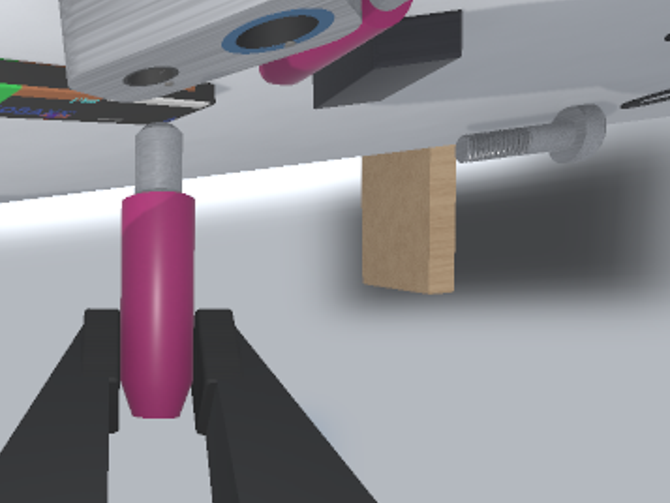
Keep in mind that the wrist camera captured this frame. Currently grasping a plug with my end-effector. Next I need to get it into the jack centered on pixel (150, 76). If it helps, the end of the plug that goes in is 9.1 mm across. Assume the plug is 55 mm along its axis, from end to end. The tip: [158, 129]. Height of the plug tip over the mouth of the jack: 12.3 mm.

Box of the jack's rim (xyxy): [127, 68, 174, 84]
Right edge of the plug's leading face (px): [175, 128]
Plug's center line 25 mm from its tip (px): [157, 259]
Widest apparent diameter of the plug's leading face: 33 px
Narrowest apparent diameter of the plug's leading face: 14 px
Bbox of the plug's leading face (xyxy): [142, 122, 175, 135]
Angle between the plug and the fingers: 45 degrees
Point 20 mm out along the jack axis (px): [158, 177]
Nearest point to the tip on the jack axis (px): [155, 139]
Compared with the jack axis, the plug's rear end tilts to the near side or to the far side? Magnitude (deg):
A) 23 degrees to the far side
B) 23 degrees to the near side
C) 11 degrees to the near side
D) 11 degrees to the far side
C
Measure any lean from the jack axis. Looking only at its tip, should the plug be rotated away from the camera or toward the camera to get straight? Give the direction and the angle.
Toward the camera, 11°
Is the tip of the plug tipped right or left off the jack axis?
Right
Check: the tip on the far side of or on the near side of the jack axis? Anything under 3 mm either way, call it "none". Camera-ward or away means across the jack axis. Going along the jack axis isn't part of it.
Near side
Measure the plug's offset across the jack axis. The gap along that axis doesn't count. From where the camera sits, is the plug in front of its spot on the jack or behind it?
in front
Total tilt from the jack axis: 12 degrees
